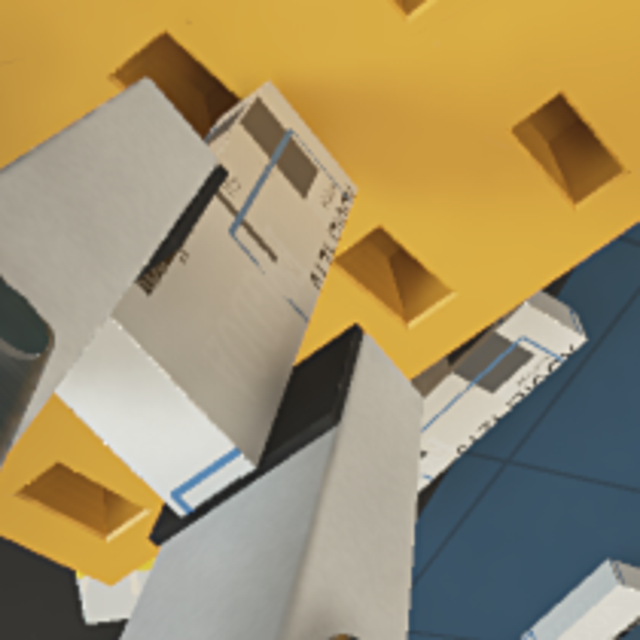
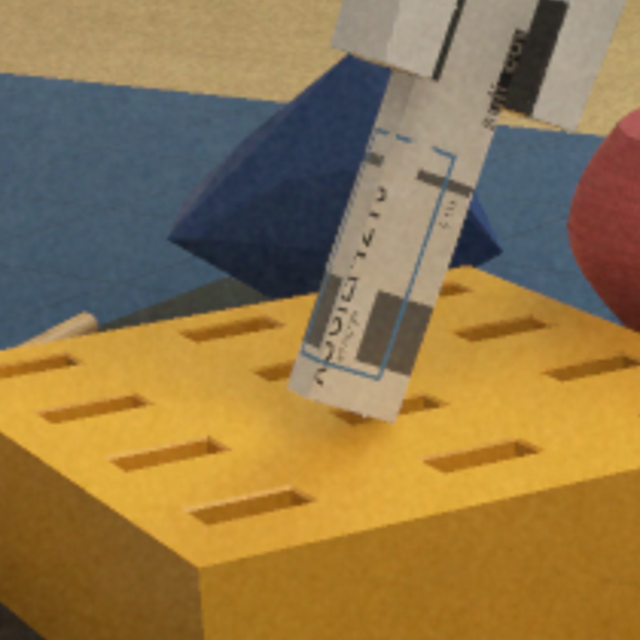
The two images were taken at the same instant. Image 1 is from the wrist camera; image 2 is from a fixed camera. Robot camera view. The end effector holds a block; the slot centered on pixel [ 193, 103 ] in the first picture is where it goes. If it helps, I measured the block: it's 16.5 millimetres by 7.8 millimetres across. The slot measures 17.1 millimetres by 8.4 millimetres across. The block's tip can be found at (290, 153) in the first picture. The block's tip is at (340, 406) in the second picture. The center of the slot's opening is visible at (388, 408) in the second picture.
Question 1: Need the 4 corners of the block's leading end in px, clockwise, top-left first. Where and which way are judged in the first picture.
(221, 117), (269, 79), (357, 188), (310, 223)
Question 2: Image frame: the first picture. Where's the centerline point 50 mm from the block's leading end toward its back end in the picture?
(205, 306)
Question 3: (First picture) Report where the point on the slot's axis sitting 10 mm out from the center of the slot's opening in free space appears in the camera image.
(202, 152)
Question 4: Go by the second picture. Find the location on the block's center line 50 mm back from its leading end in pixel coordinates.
(441, 107)
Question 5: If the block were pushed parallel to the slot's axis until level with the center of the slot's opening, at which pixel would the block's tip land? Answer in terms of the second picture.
(341, 427)
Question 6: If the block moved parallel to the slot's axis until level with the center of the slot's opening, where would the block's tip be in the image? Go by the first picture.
(286, 136)
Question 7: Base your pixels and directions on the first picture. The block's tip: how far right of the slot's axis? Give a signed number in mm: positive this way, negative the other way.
10.1
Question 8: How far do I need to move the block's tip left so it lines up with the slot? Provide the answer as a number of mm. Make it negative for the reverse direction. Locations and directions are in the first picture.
10.1
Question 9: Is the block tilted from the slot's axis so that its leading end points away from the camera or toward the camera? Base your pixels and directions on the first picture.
away
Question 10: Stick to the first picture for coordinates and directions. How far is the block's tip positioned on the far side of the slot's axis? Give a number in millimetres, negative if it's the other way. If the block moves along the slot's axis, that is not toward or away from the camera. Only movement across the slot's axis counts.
6.7
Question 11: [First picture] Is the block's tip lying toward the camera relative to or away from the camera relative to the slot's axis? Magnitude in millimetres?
away, 6.7 mm
